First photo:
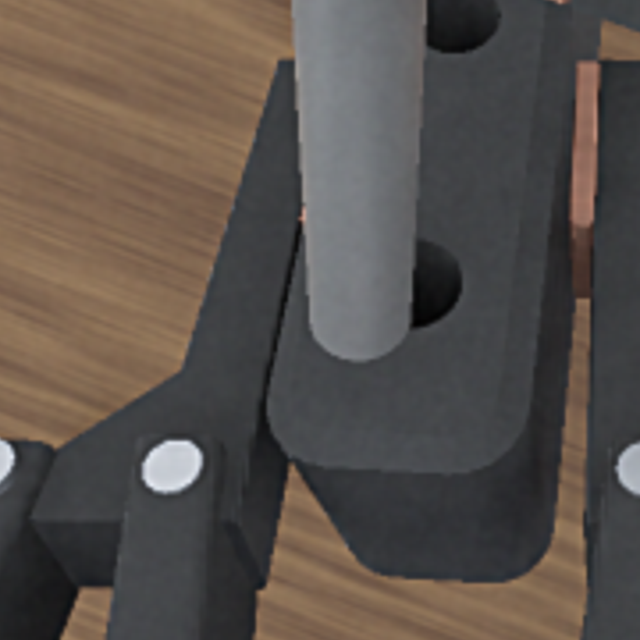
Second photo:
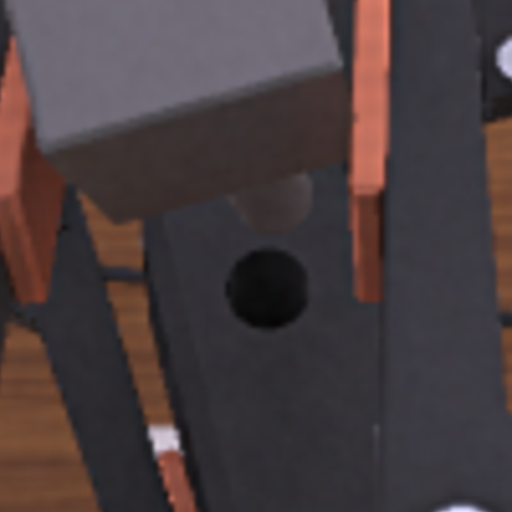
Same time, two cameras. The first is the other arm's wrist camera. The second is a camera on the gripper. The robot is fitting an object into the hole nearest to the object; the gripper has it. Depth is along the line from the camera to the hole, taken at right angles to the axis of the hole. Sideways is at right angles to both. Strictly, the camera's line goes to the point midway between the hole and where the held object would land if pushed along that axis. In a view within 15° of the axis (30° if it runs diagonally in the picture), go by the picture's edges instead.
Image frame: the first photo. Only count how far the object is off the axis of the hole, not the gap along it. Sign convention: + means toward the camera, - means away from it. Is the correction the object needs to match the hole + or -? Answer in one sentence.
The correction is -.
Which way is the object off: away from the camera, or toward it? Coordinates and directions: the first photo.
toward
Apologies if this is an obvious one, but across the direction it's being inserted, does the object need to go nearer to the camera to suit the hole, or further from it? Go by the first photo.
further
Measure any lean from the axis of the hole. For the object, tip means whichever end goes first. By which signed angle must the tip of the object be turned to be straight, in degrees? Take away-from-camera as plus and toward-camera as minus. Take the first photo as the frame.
+2°
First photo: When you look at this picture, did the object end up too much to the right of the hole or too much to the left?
left
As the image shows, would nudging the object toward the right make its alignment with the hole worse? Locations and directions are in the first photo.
No
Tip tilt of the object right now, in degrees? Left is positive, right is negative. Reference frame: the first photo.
+11°
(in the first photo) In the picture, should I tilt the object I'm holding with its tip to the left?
No
